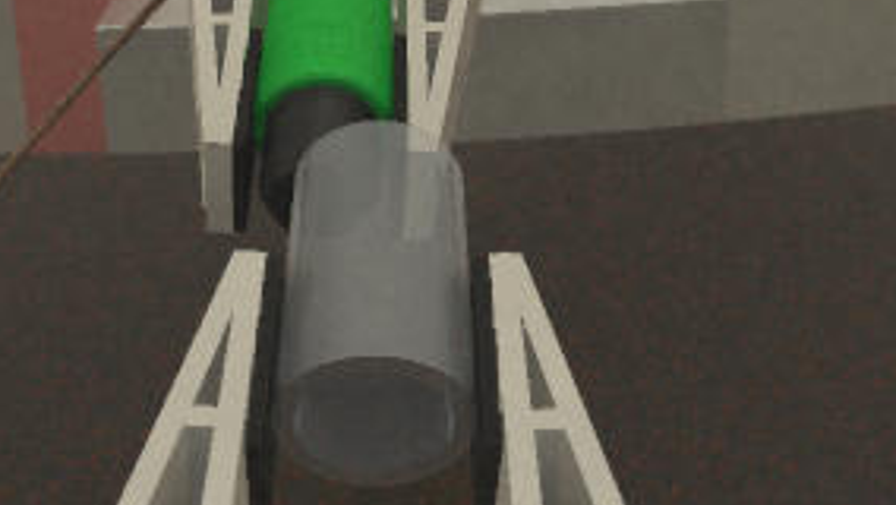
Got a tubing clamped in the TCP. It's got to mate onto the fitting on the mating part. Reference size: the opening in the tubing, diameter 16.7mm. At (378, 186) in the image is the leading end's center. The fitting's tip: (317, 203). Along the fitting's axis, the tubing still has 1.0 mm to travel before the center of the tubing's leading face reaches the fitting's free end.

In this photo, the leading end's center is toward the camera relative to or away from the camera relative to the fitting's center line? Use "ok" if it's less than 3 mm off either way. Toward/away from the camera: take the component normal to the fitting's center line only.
Toward
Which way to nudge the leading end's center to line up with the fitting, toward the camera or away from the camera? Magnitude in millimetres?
4.1 mm away
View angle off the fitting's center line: 40.1°
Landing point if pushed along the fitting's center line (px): (378, 181)
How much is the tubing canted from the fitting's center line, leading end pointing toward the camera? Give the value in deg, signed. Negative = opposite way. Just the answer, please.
-0.2
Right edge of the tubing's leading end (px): (462, 188)
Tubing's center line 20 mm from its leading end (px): (376, 292)
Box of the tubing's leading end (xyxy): [295, 119, 462, 247]
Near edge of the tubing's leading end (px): (382, 119)
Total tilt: 0.2°
